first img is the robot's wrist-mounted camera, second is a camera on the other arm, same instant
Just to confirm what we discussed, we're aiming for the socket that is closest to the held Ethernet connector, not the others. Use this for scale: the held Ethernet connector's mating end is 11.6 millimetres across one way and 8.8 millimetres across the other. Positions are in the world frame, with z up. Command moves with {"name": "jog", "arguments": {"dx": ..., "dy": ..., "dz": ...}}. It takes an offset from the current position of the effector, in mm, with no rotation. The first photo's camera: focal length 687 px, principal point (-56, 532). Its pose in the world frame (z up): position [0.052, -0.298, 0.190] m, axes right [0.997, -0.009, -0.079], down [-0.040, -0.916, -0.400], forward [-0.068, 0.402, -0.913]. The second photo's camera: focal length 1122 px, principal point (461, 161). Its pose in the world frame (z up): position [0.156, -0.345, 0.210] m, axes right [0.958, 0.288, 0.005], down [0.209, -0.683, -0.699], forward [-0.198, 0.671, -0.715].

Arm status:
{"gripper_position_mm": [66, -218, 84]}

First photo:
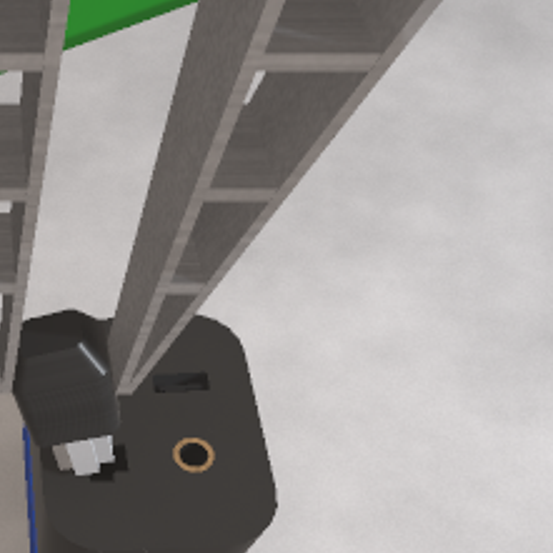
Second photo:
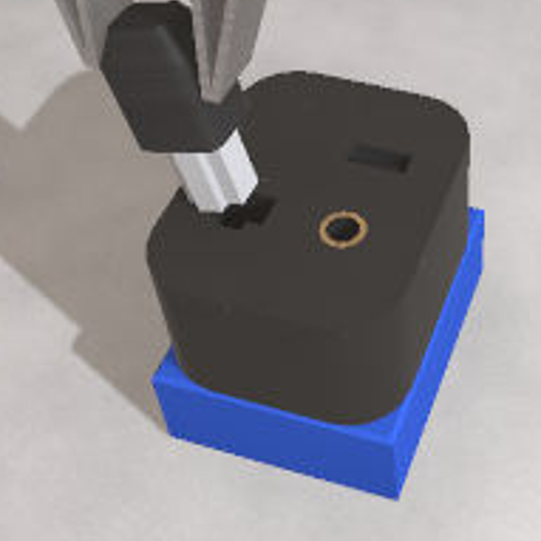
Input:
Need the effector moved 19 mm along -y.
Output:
{"name": "jog", "arguments": {"dx": 0, "dy": -19, "dz": 0}}
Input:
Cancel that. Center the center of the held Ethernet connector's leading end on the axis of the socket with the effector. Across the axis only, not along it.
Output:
{"name": "jog", "arguments": {"dx": 3, "dy": -1, "dz": 0}}
